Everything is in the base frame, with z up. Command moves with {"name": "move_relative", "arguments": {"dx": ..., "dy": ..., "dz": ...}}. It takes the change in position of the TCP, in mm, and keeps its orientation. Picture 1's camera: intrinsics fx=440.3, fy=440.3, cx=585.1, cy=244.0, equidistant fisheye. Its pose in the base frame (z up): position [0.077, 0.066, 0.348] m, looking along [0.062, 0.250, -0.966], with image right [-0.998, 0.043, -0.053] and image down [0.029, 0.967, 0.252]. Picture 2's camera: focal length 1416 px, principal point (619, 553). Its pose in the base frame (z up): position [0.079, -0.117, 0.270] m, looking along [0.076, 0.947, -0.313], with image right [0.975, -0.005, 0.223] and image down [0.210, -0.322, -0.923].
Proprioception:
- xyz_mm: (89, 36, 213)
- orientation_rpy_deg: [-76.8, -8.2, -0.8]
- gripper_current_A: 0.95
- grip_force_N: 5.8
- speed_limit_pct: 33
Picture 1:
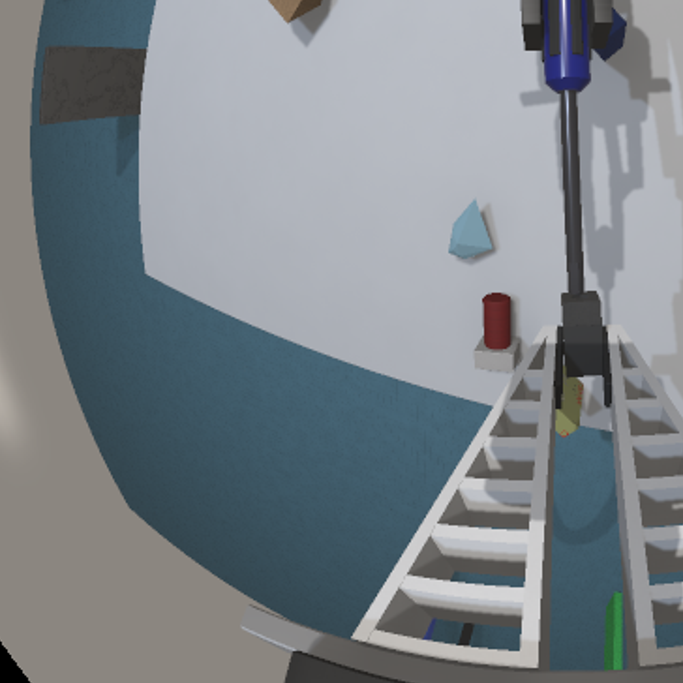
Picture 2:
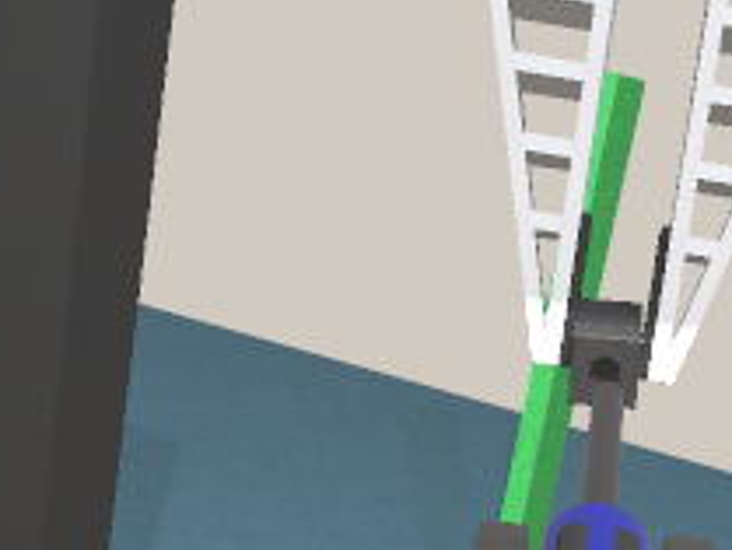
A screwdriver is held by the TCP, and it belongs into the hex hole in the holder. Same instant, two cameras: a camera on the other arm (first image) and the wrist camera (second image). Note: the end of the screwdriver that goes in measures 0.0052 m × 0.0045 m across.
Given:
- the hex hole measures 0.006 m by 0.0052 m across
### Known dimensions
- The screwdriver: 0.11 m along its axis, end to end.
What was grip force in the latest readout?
5.8 N
